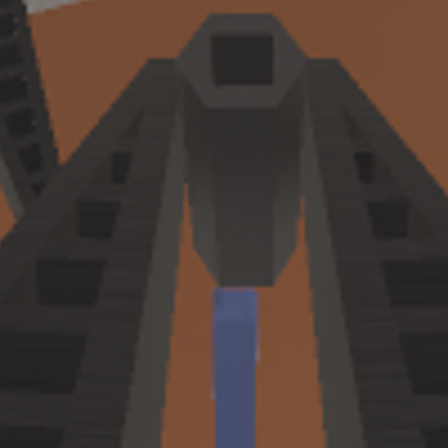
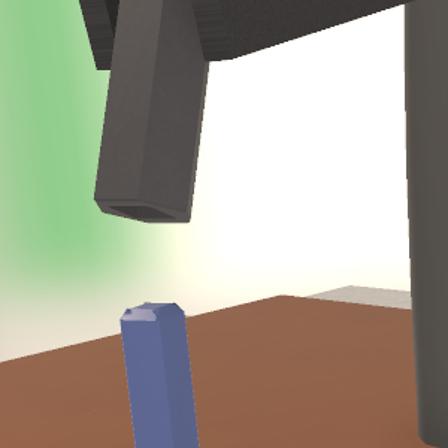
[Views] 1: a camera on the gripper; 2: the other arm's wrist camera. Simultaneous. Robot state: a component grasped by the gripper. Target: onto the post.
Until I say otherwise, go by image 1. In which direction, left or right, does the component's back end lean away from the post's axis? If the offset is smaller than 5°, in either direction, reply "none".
none
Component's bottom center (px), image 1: x=245, y=248
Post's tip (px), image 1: x=234, y=298
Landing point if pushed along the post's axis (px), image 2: x=153, y=301
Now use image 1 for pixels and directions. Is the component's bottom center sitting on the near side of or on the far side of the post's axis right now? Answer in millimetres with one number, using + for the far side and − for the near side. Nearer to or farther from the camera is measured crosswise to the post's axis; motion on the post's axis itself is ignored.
-2.6
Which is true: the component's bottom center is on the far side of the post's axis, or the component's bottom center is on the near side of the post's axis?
Near side
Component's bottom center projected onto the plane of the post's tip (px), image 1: x=245, y=310
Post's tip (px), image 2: x=151, y=305
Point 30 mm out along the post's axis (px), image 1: x=233, y=130
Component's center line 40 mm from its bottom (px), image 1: x=241, y=80
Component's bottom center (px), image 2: x=142, y=212
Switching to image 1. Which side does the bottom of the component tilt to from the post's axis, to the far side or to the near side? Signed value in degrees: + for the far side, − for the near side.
22
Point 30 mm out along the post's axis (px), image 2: x=124, y=72
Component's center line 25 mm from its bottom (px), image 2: x=165, y=31
